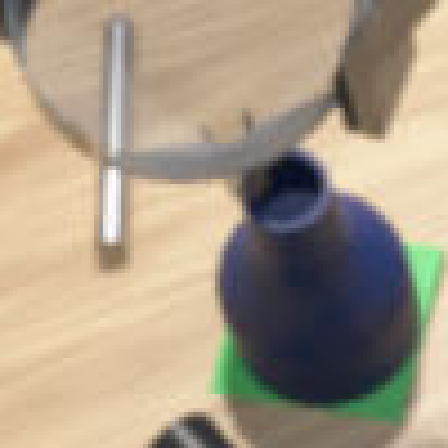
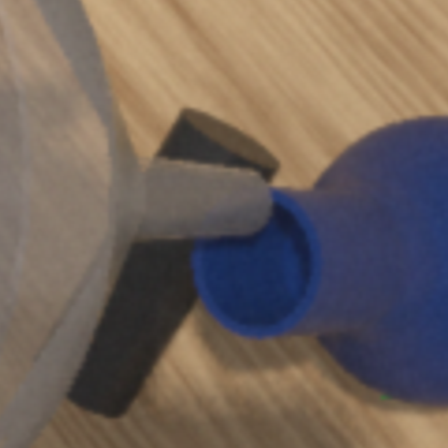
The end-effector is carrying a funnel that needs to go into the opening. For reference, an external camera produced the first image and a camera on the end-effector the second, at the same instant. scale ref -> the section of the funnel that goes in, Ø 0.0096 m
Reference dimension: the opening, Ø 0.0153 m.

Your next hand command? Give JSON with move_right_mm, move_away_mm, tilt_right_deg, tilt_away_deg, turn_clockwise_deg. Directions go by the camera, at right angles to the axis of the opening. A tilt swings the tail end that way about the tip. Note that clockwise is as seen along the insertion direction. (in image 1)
{"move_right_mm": 6.6, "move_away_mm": -2.8, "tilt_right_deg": 0, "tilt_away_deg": 0, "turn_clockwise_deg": 0}

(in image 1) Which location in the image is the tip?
(246, 184)

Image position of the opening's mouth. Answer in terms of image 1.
(284, 187)

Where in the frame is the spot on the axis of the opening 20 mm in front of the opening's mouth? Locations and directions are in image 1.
(268, 139)

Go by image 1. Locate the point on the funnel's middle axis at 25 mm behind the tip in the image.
(225, 123)

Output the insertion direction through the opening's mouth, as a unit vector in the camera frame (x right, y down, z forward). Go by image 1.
[-0.01, 0.36, 0.93]

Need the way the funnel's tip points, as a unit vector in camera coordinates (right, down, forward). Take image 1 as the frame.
[-0.01, 0.36, 0.93]

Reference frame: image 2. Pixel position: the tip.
(244, 202)

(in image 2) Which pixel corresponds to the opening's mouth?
(255, 262)

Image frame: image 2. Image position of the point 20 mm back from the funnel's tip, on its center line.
(138, 198)

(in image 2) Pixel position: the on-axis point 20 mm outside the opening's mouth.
(150, 263)

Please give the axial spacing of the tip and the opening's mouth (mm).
1

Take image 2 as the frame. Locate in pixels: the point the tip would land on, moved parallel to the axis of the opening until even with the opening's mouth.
(246, 202)

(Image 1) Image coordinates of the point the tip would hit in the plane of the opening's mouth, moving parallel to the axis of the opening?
(246, 185)

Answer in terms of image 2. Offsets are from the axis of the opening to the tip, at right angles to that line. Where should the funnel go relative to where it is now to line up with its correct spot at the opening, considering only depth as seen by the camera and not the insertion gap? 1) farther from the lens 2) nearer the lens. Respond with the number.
2

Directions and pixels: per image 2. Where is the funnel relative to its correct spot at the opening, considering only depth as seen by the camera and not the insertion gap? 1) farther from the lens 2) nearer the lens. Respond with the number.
1

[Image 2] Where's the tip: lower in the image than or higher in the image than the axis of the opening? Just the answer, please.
Higher

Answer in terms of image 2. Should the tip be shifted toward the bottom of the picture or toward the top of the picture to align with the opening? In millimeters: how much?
7 mm down
